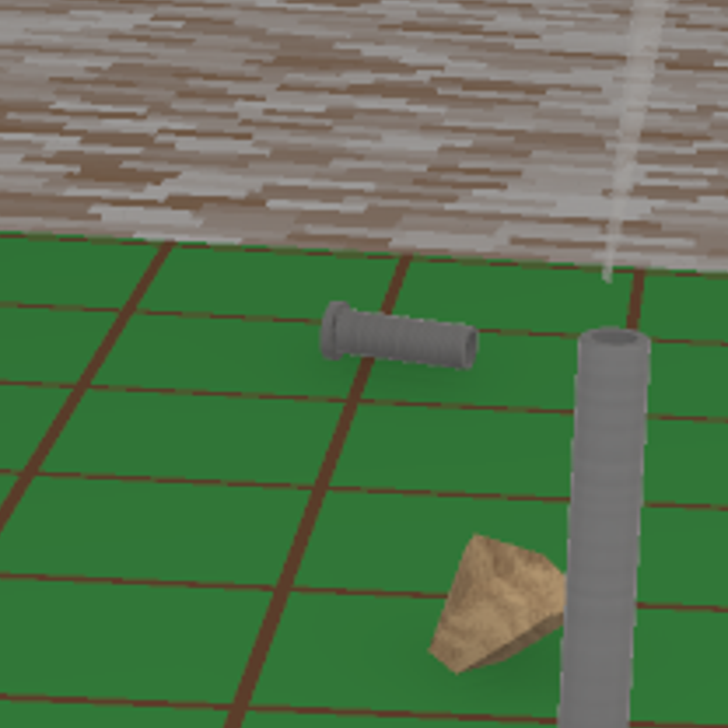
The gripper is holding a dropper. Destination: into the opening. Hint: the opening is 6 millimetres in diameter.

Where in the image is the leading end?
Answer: (606, 280)
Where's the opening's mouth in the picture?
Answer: (614, 337)
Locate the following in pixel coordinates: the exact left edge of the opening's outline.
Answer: (591, 336)
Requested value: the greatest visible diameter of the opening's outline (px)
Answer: 47
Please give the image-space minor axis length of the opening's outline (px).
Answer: 14
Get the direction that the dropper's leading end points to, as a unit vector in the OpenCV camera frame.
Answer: [-0.16, 0.99, 0.00]
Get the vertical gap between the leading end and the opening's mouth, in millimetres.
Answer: 7
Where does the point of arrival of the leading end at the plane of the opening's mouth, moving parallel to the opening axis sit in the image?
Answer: (603, 330)
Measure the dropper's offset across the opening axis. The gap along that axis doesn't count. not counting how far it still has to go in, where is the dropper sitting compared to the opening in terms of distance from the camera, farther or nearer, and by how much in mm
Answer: farther, 3 mm
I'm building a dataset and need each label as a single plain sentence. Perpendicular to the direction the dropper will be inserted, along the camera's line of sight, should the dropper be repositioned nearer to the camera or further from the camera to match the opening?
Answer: It should be repositioned nearer to the camera.
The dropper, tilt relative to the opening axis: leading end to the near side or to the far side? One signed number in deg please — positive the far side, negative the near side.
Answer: -13
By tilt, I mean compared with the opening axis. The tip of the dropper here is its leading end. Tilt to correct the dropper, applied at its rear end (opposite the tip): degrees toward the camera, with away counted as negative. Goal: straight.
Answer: 13°
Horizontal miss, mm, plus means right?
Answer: -2 mm
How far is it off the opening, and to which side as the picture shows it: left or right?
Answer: 2 mm to the left
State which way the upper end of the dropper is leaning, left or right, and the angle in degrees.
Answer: Right, 6 degrees
